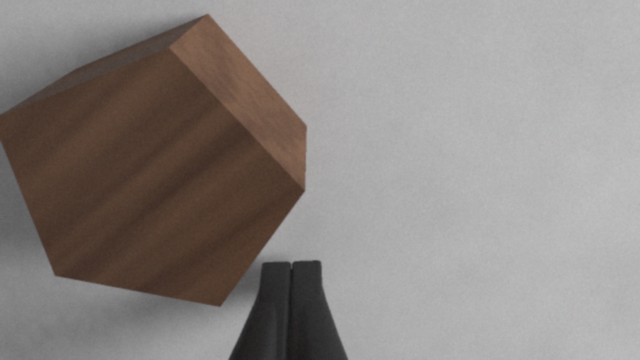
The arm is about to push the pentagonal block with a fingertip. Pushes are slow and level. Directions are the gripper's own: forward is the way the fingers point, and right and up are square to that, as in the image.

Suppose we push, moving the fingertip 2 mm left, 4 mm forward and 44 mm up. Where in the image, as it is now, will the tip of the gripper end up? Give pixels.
[274, 149]

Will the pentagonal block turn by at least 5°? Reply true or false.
true
